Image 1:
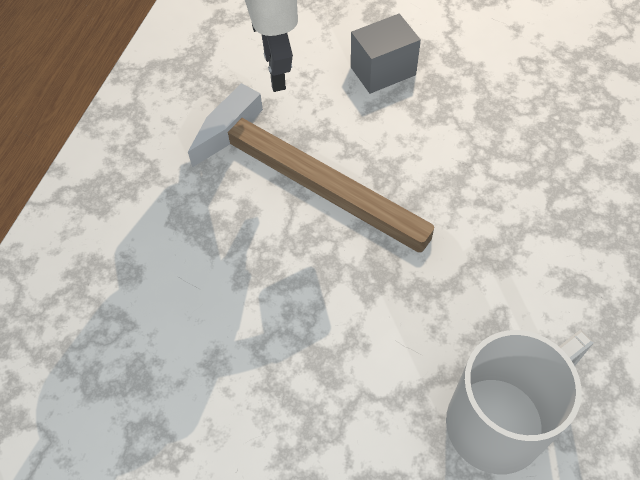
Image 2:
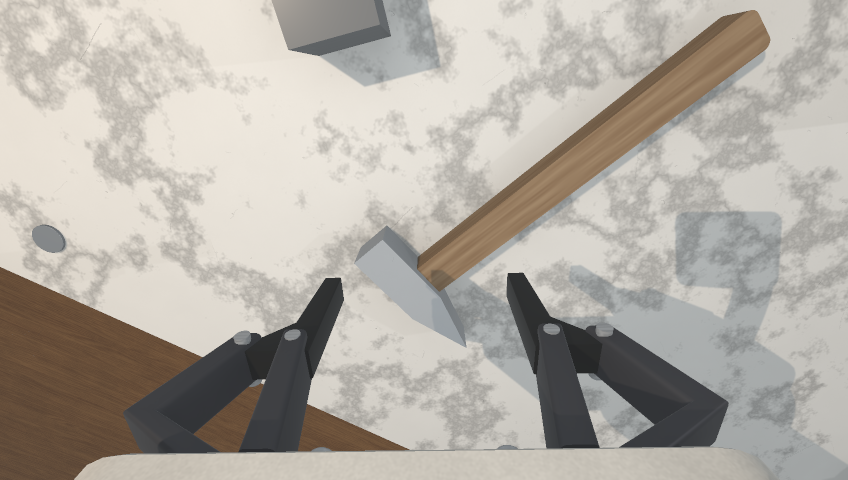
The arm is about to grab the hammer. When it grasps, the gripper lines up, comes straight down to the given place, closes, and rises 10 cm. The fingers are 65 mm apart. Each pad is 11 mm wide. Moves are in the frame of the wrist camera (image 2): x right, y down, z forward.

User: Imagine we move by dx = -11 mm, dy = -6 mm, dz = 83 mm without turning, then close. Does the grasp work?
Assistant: No

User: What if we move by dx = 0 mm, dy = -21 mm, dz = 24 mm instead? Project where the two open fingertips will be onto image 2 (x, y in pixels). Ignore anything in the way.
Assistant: (353, 237) and (495, 233)

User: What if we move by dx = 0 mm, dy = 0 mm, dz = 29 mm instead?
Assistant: (355, 281) and (493, 277)
